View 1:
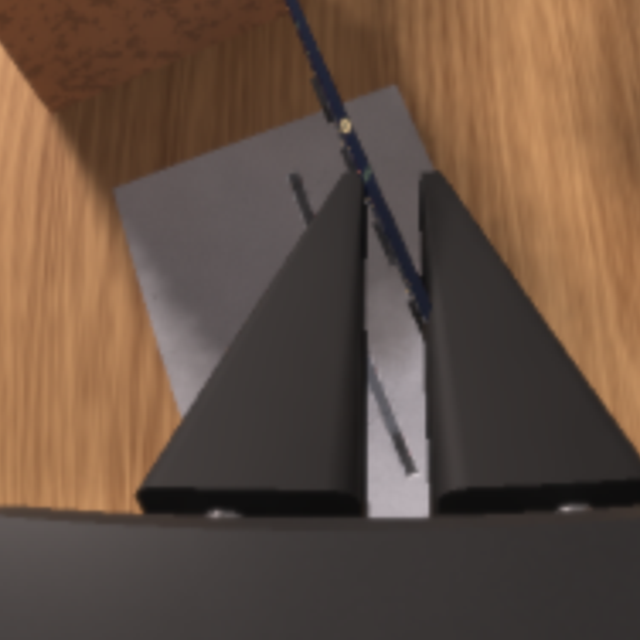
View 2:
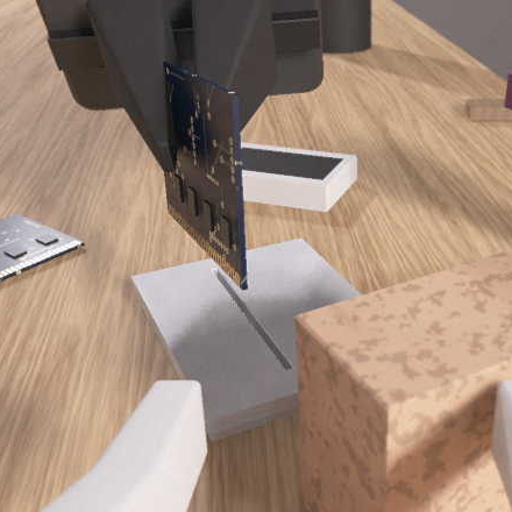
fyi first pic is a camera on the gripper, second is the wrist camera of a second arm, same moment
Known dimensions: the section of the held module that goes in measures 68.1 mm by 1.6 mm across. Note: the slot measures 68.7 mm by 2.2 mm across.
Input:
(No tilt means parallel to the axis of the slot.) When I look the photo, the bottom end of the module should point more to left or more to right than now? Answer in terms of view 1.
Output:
left

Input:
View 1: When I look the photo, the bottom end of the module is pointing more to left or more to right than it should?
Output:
right

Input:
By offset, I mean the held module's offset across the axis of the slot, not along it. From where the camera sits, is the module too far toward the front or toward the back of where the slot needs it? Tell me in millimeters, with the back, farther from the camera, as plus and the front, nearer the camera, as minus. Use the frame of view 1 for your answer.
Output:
+1.1 mm

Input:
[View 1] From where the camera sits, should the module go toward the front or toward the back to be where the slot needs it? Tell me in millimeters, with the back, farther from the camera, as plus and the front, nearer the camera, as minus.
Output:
-1.1 mm

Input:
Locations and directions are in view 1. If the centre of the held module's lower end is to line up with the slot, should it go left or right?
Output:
Left

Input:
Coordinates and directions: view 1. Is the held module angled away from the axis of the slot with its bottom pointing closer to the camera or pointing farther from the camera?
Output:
Farther

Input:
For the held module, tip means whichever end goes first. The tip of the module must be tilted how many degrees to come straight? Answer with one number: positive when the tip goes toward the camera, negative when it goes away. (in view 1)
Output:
+4°

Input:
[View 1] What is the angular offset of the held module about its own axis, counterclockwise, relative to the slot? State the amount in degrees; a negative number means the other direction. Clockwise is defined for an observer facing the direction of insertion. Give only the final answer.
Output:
1

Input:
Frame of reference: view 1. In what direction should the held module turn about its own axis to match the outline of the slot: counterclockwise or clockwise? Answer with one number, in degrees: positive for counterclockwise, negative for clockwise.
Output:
-1

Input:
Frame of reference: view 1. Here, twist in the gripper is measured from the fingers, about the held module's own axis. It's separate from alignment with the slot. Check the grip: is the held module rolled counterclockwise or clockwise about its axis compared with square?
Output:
Counterclockwise

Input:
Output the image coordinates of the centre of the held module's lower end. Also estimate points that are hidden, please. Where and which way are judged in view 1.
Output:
(394, 252)

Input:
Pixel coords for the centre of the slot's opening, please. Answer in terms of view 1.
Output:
(347, 316)

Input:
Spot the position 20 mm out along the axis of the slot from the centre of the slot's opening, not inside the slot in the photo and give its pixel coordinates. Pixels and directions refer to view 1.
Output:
(336, 285)

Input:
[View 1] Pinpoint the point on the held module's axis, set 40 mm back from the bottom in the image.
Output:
(366, 176)

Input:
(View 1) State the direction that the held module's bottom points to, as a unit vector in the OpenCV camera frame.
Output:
[0.01, 0.37, 0.93]

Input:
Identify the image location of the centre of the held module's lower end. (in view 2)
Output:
(203, 246)

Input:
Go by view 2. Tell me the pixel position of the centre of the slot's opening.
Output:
(247, 312)

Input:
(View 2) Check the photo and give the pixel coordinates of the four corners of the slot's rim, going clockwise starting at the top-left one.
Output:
(212, 270), (217, 268), (292, 365), (285, 367)

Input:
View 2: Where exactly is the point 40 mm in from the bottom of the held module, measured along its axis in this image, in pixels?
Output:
(191, 107)

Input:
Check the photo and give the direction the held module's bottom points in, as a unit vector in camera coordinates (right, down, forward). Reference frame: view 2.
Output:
[-0.03, 0.87, 0.50]

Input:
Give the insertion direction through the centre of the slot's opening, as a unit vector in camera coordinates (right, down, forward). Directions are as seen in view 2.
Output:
[0.00, 0.82, 0.57]

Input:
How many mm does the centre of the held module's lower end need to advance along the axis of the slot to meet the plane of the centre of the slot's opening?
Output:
26.4 mm

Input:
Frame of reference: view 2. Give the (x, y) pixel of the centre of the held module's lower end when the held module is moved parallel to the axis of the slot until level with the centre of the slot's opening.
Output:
(213, 320)

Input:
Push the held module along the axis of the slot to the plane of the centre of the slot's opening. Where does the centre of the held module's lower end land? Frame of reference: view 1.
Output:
(402, 297)
